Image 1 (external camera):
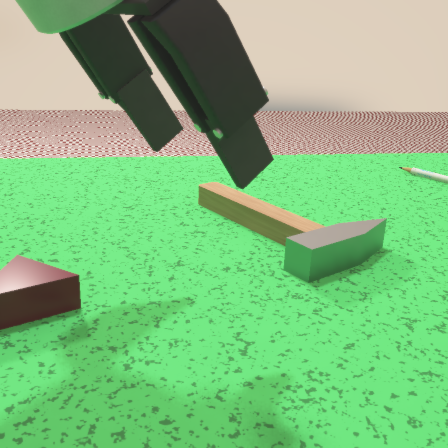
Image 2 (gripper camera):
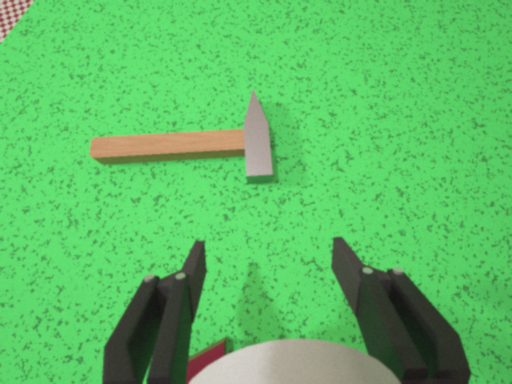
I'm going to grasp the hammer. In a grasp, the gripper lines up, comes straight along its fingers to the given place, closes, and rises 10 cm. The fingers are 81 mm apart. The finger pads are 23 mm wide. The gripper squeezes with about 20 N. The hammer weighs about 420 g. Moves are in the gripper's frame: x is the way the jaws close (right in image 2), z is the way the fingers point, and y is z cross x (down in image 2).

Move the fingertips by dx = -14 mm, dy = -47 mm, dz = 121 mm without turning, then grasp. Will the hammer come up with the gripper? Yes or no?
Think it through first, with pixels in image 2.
Open fingertips: (205, 149) and (287, 147)
Their height above the table: 24 mm
Way in: clear.
The fingers overlap it by 9 mm from their tips.
Width at the pads: 25 mm
Once gripped, the pads press on it head-on.
Weight: about 420 g
Center of mass: (248, 144)
The pads can hold that.
Answer: Yes

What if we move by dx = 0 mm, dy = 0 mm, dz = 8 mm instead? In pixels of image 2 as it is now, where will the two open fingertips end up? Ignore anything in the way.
(207, 250) and (328, 246)

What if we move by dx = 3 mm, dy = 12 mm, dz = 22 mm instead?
(215, 255) and (326, 252)

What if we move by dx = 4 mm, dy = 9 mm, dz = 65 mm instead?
(222, 225) and (315, 222)

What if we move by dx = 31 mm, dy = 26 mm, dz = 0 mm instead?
(254, 289) and (374, 285)
